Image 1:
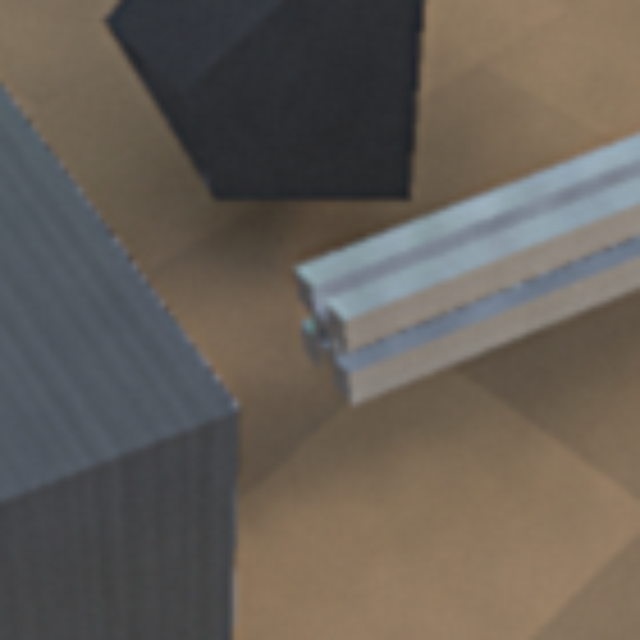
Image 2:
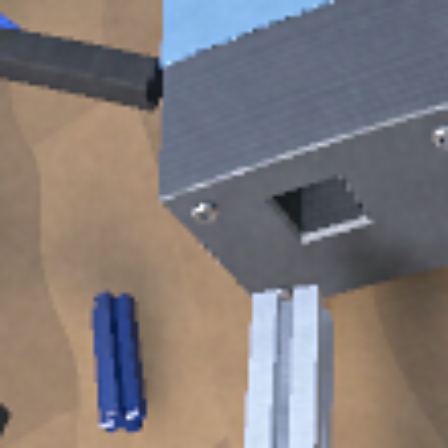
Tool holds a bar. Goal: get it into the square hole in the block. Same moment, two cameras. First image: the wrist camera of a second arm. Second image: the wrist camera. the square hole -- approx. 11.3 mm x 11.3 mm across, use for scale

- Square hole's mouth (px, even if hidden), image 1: [132, 364]
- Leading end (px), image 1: [323, 336]
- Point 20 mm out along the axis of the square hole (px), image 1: [316, 296]
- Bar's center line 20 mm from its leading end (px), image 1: [505, 264]
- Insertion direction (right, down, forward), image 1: [-0.90, 0.36, -0.26]
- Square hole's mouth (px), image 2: [319, 210]
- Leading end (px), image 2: [294, 308]
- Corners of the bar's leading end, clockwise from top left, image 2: [253, 293], [318, 284], [333, 323], [272, 331]
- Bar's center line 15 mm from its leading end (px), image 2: [291, 390]
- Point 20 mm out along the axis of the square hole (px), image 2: [325, 312]
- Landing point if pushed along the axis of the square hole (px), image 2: [290, 219]
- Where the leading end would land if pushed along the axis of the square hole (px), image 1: [156, 399]
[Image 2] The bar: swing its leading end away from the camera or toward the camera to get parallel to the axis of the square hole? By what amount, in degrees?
Toward, 3 degrees
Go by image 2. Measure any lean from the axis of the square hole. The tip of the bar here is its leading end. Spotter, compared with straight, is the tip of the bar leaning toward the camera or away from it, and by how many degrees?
Away from the camera, 3°
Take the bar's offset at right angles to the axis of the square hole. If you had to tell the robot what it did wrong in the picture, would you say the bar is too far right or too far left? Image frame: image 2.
I'd say it's too far left.
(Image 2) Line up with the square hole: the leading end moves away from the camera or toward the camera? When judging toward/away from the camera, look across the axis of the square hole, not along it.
Toward
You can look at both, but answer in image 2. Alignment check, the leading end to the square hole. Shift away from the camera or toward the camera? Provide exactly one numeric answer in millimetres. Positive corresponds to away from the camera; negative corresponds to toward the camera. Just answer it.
-2
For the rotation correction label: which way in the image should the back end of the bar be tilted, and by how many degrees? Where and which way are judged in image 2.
Right, 3°
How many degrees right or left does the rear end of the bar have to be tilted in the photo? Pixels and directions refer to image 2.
3° right.
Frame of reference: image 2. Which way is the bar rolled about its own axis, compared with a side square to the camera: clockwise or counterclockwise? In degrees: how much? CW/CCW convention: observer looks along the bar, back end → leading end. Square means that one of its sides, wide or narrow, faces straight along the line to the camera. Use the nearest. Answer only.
Counterclockwise, 16 degrees
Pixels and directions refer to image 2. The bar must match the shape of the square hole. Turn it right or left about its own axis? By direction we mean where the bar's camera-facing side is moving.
Left
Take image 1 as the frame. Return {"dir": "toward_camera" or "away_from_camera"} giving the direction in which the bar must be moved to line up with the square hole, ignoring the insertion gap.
{"dir": "away_from_camera"}
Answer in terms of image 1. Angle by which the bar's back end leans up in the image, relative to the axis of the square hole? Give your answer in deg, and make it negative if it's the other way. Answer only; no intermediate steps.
1
